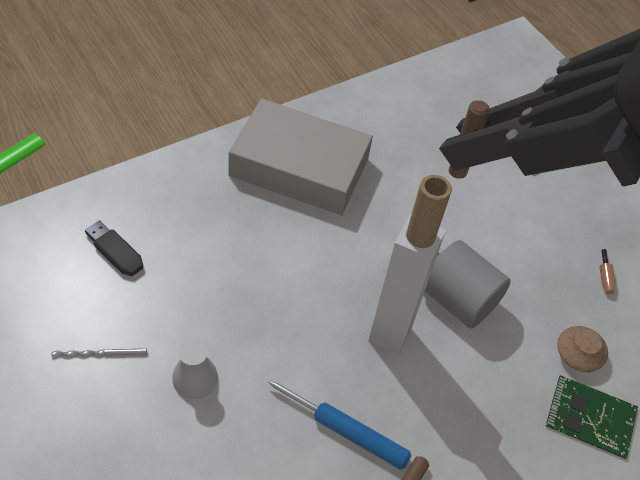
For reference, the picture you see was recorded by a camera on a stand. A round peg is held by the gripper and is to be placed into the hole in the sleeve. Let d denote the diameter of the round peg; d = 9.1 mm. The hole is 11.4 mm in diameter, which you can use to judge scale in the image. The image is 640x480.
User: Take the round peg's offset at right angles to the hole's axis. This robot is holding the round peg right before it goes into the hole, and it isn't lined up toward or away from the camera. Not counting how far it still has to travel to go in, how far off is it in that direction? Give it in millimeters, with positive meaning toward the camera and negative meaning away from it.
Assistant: -4.2 mm

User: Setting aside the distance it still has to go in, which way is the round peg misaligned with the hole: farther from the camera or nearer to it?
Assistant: Farther

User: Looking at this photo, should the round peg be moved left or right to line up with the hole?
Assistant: It should be moved left.
